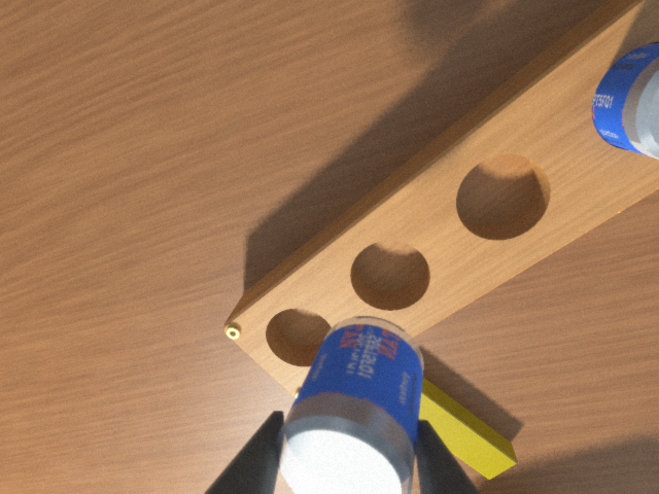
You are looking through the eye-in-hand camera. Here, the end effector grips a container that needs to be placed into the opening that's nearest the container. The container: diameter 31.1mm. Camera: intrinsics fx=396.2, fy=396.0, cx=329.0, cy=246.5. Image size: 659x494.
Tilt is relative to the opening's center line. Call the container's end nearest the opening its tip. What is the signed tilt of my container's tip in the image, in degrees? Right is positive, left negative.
8.3°

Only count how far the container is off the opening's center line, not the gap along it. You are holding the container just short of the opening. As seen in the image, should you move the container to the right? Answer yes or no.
Yes

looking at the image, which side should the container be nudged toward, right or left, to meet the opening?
right

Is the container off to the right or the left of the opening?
It's off to the left.

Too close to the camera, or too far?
Too far.

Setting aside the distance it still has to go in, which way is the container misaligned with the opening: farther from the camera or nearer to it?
Farther
